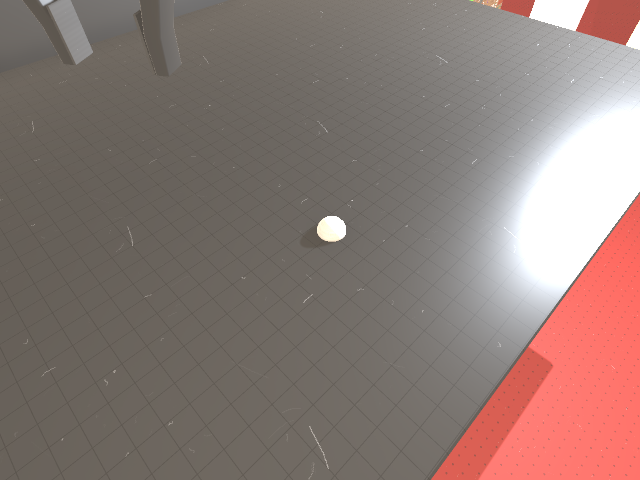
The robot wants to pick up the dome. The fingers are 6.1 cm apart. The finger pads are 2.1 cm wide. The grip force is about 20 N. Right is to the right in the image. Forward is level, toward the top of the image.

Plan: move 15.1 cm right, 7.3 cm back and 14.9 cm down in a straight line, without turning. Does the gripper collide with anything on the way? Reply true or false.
false
